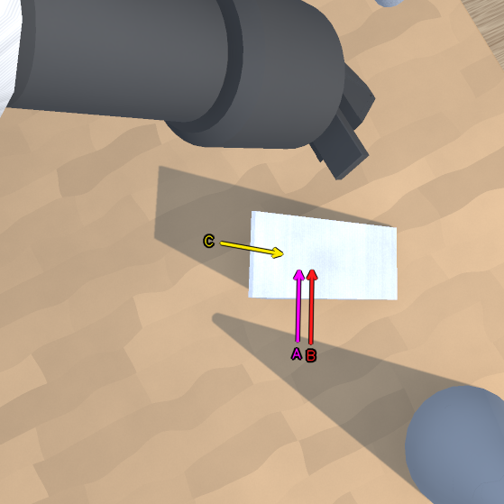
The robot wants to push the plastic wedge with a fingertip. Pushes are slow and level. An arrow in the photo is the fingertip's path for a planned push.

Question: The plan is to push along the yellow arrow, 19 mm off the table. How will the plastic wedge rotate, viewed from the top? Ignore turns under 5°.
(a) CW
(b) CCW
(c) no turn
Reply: c

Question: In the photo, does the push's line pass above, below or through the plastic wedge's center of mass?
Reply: Through it

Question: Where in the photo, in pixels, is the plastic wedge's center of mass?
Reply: [311, 260]

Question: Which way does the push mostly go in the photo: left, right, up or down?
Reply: right

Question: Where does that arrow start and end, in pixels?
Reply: From [221, 243] to [281, 253]
